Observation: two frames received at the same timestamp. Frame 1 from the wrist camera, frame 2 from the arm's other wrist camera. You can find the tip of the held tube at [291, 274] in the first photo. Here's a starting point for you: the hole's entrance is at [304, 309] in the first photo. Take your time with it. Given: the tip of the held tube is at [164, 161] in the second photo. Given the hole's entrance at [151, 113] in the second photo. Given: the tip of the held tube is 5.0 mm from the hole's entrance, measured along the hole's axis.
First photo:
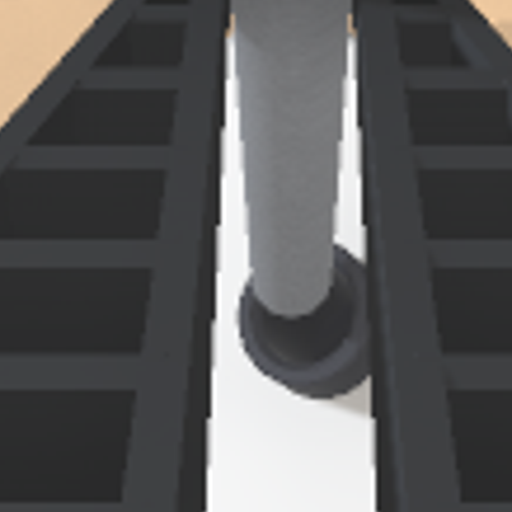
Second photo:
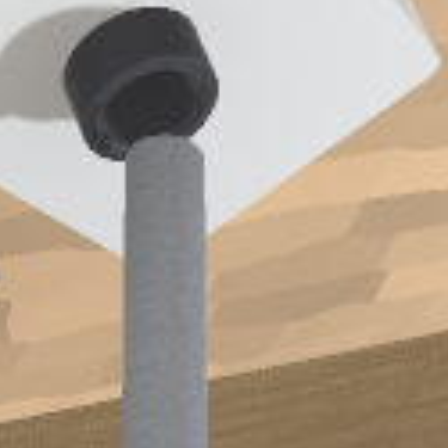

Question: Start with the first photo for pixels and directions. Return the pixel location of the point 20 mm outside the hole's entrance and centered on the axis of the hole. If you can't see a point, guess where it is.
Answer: [246, 268]

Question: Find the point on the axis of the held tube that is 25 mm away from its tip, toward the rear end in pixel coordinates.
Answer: [291, 216]

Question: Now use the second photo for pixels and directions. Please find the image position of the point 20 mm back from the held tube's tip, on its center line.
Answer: [164, 303]

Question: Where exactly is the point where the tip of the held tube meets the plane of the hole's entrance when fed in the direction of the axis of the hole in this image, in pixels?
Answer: [151, 129]

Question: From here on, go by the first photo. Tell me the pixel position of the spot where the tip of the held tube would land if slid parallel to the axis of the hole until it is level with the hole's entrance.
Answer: [304, 285]

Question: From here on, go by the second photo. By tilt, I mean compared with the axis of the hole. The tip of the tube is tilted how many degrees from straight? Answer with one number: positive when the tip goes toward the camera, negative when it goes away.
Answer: -6°

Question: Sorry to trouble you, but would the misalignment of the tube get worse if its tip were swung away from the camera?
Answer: Yes

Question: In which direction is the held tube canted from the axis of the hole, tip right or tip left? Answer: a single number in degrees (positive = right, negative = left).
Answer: 19

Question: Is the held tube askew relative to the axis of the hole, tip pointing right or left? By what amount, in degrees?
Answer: 19 degrees right

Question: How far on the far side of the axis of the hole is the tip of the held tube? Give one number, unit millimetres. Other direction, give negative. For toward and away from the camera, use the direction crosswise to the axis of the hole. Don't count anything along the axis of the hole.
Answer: 2.9

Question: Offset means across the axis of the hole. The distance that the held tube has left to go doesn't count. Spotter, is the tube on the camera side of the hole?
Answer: No
